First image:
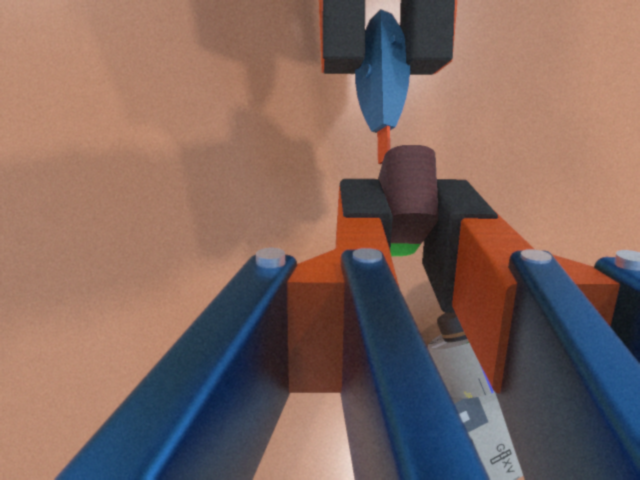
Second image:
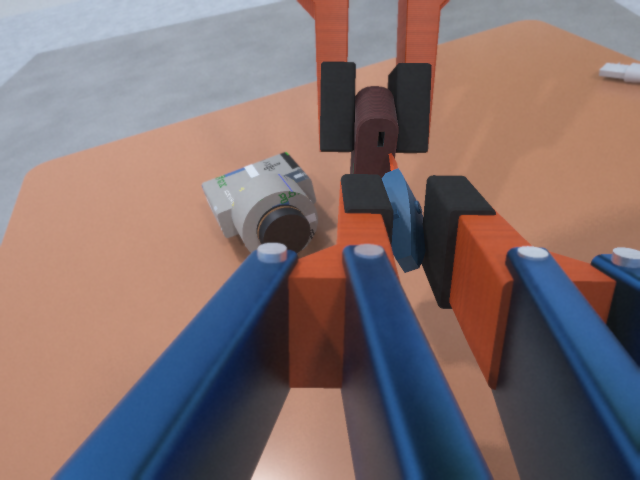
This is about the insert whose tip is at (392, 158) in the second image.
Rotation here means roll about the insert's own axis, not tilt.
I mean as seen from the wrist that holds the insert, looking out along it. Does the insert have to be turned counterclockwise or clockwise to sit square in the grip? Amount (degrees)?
29.2° clockwise

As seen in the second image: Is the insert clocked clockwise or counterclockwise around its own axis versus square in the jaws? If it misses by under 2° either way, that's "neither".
counterclockwise
